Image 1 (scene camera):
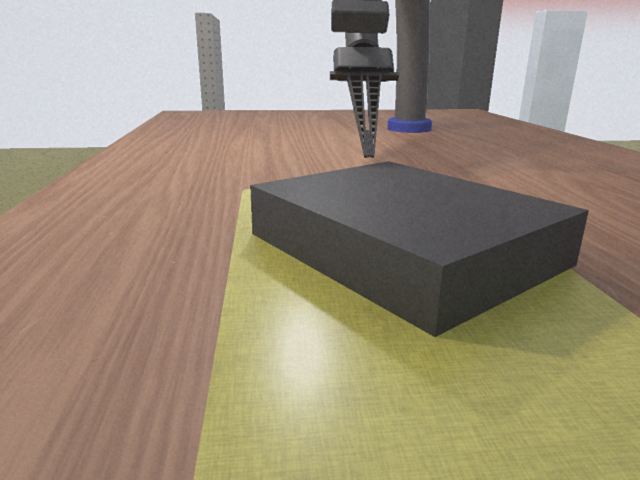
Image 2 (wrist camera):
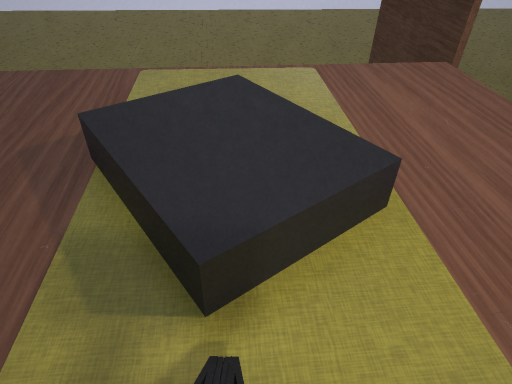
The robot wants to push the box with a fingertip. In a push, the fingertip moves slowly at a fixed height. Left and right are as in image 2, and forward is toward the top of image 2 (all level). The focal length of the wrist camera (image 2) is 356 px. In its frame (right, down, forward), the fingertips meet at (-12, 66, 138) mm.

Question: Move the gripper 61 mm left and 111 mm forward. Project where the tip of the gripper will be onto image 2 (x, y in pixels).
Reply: (140, 186)

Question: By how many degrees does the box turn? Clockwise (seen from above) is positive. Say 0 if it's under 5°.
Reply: 0

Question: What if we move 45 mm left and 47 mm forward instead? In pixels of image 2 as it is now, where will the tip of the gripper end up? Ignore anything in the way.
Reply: (139, 266)

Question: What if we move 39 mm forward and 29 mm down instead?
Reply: (231, 315)

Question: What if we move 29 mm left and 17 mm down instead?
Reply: (156, 381)

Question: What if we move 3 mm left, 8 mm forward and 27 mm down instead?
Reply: (221, 374)
